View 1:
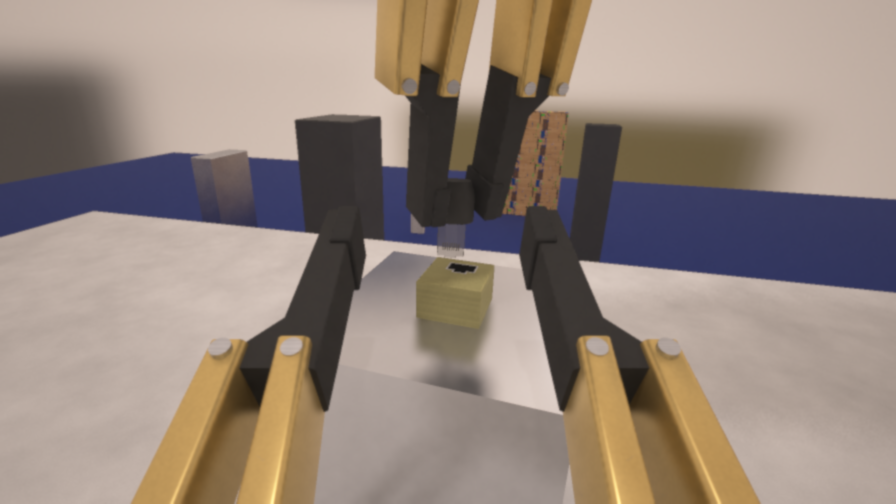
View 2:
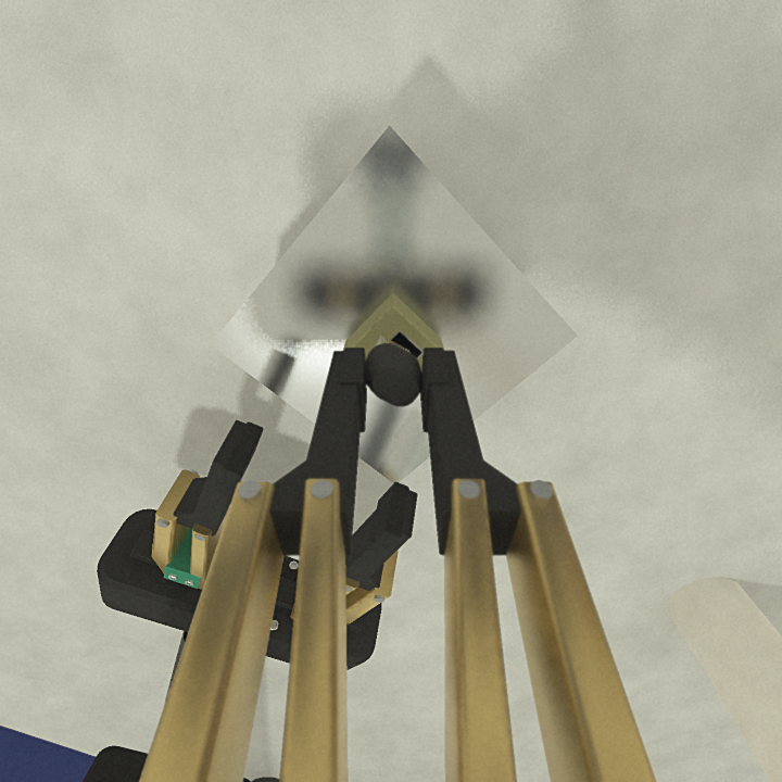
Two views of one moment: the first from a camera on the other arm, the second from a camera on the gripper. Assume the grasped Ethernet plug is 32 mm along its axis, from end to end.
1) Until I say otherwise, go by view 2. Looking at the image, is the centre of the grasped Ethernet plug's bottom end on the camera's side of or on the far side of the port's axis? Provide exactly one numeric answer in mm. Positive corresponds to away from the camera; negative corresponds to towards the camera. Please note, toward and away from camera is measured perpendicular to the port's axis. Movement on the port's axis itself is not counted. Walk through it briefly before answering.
View 2: tip at (390, 350), port at (404, 348)
View 1: tip at (450, 253), port at (462, 267)
Let g be the gap along the axis, d the offset away from view 2's camera, and s the offset to the right in view 2
s ≈ -5.1 mm
In view 2 it looks 0.3 mm out along the axis: 0.37 g + 0.93 d + 0.04 s = 0.3
In view 1 it looks 5.8 mm out along the axis: 0.92 g - 0.34 d + 0.21 s = 5.8
Solving: g = 6.7 mm, d = -2.1 mm
Final answer: -2.1

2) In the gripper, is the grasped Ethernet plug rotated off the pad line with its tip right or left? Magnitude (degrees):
Left, 2 degrees

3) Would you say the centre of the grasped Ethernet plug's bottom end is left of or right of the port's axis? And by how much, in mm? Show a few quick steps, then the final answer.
Tip at (390, 350), port at (404, 348)
Gap along the axis ≈ 6.7 mm
Pushed straight in, it lands at (390, 343)
Its miss has a component of 13.7 px left
Scale that way ≈ 2.68 px/mm
Offset = 13.7 / 2.68 = 5.1 mm
Final answer: Left, 5.1 mm

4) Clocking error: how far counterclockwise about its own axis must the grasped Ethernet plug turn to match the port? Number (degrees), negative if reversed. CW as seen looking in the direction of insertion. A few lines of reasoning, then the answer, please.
Across its tip, its midline runs from (376, 343) to (404, 357)
Matched to the port, that would run from (379, 340) to (402, 360)
So it's rolled about 15° counterclockwise
Final answer: -15

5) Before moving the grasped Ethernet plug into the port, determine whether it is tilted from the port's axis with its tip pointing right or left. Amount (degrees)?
Left, 3 degrees

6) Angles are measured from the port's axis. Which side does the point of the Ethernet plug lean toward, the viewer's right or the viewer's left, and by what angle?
The viewer's left, 3°
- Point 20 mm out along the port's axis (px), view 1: (464, 224)
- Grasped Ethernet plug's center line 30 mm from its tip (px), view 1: (453, 185)
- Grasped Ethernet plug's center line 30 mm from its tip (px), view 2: (395, 384)
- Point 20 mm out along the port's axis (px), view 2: (406, 370)
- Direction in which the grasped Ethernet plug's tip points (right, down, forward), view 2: [-0.04, -0.42, 0.91]
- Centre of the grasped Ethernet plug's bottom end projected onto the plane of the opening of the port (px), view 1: (449, 267)
